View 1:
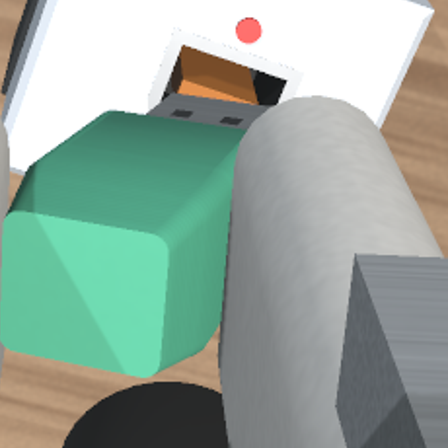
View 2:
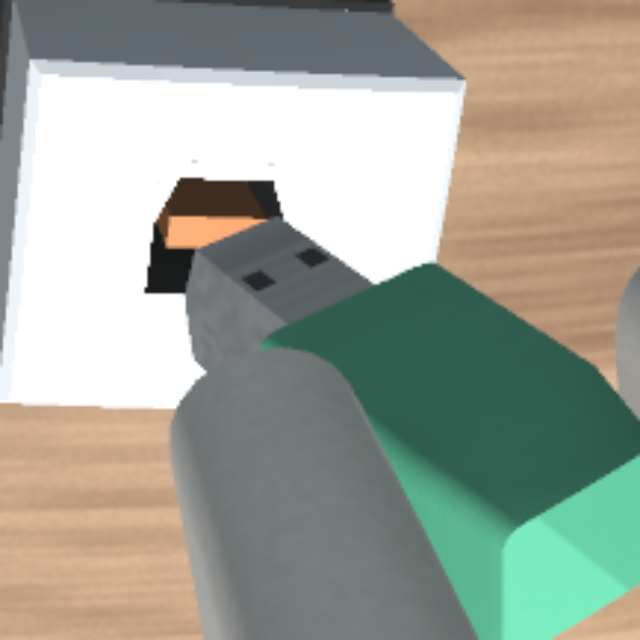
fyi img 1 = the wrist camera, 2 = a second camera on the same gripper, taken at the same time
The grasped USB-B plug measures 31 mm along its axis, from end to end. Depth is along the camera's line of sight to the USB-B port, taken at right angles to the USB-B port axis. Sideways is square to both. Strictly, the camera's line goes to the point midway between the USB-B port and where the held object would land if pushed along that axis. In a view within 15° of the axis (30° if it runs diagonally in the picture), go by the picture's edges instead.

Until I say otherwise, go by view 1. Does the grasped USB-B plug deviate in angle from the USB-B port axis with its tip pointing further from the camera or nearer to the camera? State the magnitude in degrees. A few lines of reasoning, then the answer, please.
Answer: Tip at x=221, y=147
30 mm back along its center line: x=88, y=286
If it were straight, that would be at x=257, y=355
The difference has a component of 80.5 px nearer to the camera
At about 16.29 px/mm, that's 80.5 / 16.29 = 4.9 mm
Its back end leans asin(4.9 / 30) = 9° that way, so its tip points further from the camera
Answer: 9° further
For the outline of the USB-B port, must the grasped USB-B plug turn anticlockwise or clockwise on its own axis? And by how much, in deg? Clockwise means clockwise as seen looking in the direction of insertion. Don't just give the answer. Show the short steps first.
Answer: Across its tip, its midline runs from x=169, y=139 to x=274, y=155
Matched to the USB-B port, that would run from x=173, y=124 to x=270, y=169
So it's rolled about 17° anticlockwise
Answer: 17° clockwise
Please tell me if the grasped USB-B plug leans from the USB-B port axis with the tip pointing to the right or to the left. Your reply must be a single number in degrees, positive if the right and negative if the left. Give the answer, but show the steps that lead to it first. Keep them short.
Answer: Tip at x=221, y=147
30 mm back along its center line: x=88, y=286
If it were straight, that would be at x=257, y=355
The difference has a component of 154.1 px to the left
At about 18.45 px/mm, that's 154.1 / 18.45 = 8.4 mm
Its back end leans asin(8.4 / 30) = 16° that way, so its tip points to the right
Answer: 16
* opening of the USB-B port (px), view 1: x=216, y=108
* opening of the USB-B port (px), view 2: x=218, y=237
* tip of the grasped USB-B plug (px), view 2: x=242, y=283
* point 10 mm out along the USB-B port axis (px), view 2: x=249, y=304
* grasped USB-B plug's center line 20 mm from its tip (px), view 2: x=440, y=442
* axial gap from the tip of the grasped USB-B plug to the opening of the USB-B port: 7.6 mm
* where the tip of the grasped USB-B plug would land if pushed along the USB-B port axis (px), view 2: x=219, y=234
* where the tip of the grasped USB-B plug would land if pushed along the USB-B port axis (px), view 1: x=215, y=111
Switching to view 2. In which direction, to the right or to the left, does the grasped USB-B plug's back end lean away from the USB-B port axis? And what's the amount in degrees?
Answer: 16° right
